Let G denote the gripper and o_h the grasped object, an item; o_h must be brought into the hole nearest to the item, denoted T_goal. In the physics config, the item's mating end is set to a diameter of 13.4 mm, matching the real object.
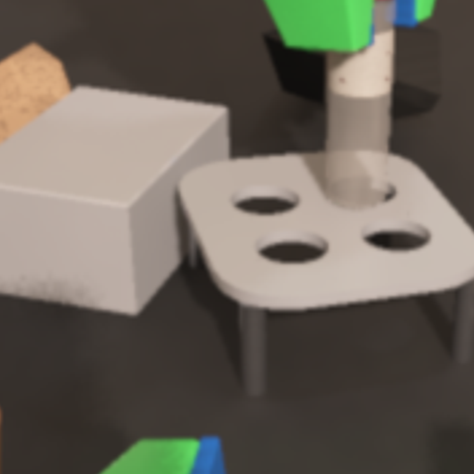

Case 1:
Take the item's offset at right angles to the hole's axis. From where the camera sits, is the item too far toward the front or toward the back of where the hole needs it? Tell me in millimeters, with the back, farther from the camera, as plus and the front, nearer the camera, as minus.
-4.3 mm

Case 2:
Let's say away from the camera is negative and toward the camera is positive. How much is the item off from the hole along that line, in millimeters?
+4.3 mm

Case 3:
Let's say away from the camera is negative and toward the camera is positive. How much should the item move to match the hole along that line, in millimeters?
-4.3 mm

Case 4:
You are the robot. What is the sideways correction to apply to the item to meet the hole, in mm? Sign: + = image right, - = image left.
+1.7 mm

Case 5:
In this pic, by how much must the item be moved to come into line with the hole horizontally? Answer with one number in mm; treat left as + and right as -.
-1.7 mm

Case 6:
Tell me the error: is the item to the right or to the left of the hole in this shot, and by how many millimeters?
To the left, 1.7 millimeters
